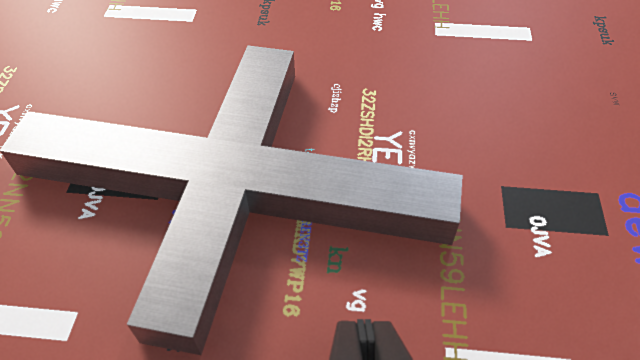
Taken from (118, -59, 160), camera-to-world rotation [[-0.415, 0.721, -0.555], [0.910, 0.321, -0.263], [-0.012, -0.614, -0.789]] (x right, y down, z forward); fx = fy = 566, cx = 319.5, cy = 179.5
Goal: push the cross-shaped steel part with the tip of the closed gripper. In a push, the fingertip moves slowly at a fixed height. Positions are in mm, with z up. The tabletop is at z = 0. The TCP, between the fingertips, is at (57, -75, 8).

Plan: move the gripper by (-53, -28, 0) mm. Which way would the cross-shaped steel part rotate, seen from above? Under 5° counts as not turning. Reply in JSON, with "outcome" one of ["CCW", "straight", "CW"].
{"outcome": "CCW"}

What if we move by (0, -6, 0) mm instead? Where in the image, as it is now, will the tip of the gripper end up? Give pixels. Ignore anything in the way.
(345, 328)

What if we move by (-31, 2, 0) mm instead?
(405, 250)
